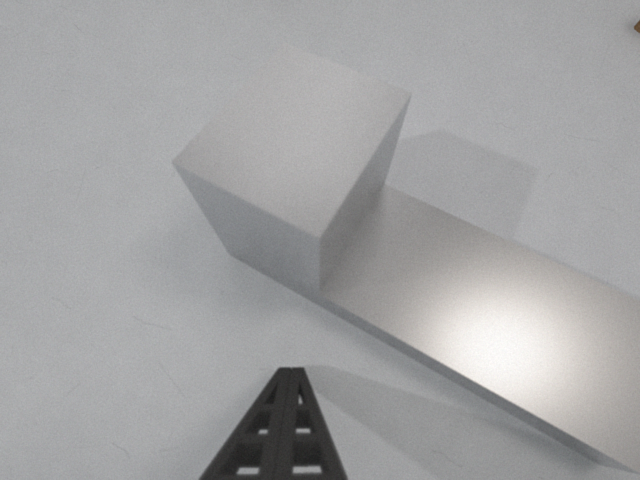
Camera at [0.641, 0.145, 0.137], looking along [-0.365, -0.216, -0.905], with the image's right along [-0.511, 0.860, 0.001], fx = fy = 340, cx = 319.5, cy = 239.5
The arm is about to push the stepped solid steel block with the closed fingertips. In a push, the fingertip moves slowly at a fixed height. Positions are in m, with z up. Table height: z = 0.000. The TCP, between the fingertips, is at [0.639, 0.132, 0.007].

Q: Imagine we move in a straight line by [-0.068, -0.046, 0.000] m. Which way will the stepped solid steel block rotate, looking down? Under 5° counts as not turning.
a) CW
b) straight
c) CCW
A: a

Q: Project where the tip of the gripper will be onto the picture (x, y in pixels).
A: [287, 183]

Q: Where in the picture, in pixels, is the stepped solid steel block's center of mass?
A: [374, 237]

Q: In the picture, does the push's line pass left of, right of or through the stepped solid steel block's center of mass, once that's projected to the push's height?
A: Left of it

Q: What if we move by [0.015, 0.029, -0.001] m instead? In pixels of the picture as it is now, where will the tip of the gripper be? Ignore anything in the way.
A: [341, 462]
